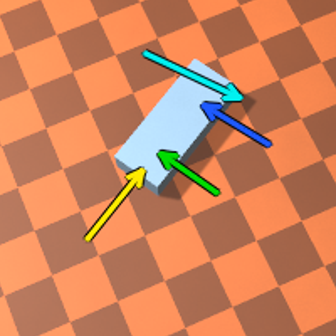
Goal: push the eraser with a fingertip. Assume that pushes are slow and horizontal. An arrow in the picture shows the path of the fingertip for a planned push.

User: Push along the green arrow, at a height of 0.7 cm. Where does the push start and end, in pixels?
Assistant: From (216, 192) to (161, 153)

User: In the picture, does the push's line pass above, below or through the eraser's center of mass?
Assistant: Below it

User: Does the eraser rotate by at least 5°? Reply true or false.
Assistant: true
